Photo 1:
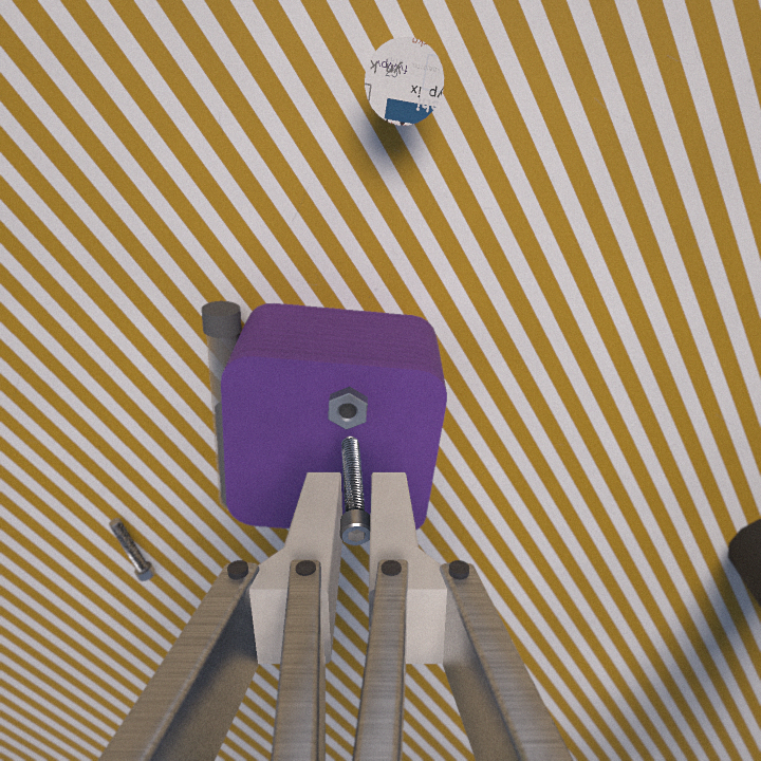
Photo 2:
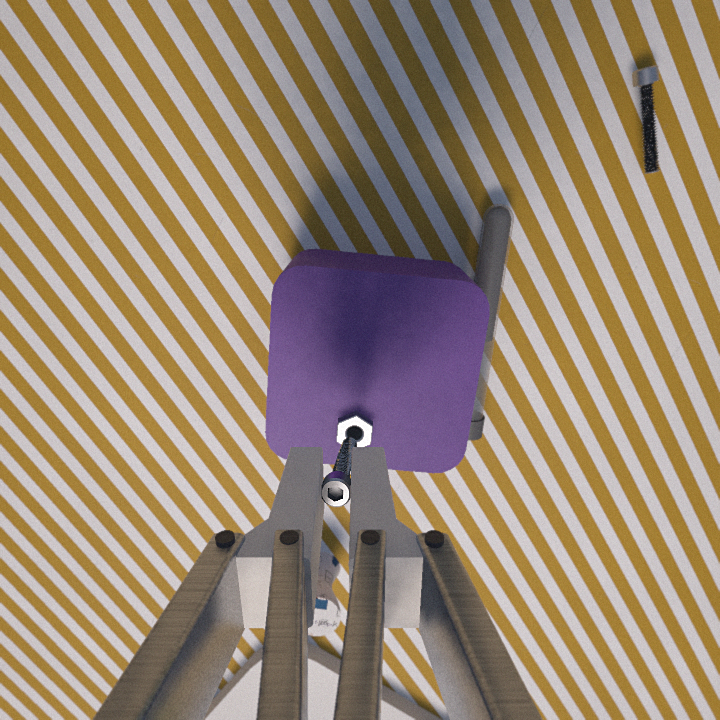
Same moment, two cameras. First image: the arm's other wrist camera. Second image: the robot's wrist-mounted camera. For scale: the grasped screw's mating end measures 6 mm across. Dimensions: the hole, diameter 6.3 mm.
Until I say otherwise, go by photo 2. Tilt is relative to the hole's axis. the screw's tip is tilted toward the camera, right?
no
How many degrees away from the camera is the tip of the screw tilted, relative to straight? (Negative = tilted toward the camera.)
5°
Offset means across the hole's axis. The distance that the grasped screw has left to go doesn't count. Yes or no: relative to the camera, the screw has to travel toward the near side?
No
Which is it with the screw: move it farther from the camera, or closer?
Move it farther from the camera, 2.7 mm.
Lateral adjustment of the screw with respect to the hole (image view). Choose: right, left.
Right
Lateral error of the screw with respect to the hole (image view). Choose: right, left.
Left
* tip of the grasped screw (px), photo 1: (350, 442)
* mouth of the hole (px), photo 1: (347, 412)
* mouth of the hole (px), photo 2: (354, 434)
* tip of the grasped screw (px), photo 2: (349, 444)
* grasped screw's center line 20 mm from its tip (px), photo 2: (343, 467)
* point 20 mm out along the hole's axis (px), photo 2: (353, 459)
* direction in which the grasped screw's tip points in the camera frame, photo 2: [0.09, -0.23, 0.97]
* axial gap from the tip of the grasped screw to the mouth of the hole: 0.0143 m
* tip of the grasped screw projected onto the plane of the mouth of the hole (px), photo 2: (350, 427)
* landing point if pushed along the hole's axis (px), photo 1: (352, 418)
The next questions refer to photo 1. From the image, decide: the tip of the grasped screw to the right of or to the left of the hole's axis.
right
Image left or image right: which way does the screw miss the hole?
Image right
